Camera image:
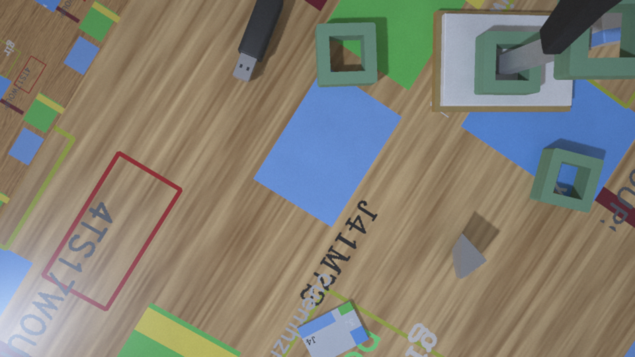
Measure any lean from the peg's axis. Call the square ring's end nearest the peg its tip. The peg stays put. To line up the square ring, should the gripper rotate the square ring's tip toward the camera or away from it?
Rotate the tip 5.7° toward the camera.
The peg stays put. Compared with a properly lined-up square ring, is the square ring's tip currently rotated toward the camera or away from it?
The tip is rotated 5.7° away from the camera.
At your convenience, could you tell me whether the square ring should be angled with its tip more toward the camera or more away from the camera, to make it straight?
Toward
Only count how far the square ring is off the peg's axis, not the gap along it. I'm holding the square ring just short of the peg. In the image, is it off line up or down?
down
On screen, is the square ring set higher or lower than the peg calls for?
lower
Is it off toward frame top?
No
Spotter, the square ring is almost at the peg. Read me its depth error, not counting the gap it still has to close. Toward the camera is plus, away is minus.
+1 mm
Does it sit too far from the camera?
No.
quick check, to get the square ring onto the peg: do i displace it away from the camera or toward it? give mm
away from the camera, 1 mm
